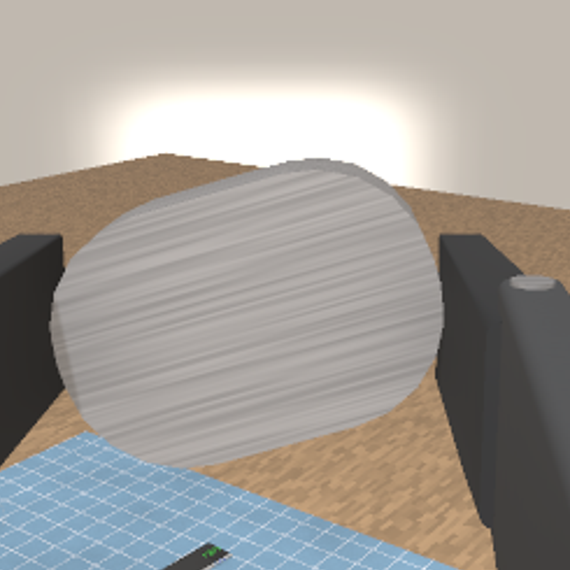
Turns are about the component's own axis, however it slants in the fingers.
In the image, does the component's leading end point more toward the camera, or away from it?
Away
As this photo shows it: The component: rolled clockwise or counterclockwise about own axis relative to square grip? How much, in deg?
16° counterclockwise
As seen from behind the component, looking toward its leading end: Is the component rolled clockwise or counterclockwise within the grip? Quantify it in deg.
16° counterclockwise
